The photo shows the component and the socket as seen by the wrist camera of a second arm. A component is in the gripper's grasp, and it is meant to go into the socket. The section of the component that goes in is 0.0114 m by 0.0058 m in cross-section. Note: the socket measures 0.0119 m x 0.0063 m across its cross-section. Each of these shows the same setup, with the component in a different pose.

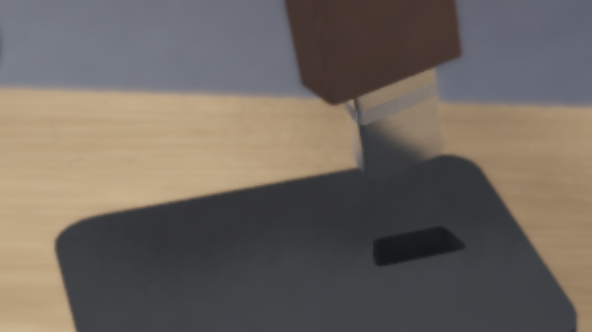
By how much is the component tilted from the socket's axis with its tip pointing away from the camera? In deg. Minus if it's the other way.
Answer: 1
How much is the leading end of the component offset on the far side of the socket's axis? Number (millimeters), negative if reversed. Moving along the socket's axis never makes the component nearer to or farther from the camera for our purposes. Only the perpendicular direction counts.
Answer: 4.8

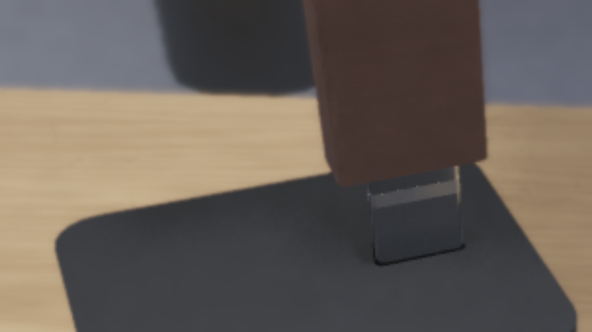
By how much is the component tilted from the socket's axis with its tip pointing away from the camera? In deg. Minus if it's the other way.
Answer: 0
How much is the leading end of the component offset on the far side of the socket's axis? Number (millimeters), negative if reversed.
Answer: 0.0
